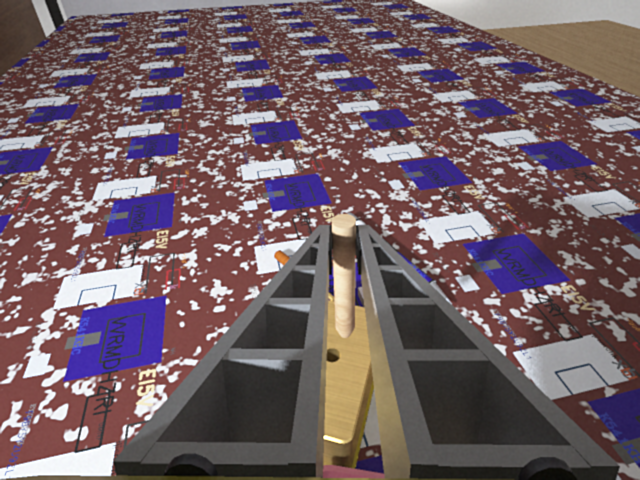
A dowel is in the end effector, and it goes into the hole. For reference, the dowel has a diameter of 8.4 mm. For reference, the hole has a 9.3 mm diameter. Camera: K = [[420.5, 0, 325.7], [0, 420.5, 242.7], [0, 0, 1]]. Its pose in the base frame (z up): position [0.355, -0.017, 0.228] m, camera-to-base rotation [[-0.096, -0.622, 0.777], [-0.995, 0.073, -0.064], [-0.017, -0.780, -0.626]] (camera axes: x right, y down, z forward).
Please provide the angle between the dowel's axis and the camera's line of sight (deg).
38°
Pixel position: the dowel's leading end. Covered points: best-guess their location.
(345, 333)
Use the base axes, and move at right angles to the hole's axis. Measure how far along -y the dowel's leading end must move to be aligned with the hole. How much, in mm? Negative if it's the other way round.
-4.0
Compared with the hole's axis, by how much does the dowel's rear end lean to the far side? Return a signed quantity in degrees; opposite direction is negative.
-1
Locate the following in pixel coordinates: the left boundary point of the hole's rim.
(323, 355)
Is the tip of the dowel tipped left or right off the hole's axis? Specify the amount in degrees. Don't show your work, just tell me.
right, 1°
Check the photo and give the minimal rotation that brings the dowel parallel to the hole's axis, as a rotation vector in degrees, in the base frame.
[1, 1, 0]
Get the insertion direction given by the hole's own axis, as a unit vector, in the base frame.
[0.00, 0.00, -1.00]
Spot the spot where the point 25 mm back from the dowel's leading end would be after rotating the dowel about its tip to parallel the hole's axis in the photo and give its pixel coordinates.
(345, 294)
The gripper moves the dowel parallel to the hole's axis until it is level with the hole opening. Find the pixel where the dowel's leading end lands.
(344, 389)
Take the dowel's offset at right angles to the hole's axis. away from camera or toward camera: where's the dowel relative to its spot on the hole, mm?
toward camera, 20.6 mm
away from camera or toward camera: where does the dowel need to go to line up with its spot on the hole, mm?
away from camera, 20.6 mm
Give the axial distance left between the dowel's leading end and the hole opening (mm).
43.8 mm
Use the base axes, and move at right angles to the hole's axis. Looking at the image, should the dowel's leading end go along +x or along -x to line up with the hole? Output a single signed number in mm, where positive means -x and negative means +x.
-21.2
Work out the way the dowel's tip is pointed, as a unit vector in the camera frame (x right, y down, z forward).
[0.04, 0.76, 0.64]
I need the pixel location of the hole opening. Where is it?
(332, 355)
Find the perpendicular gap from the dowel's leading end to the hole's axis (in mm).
21.6 mm
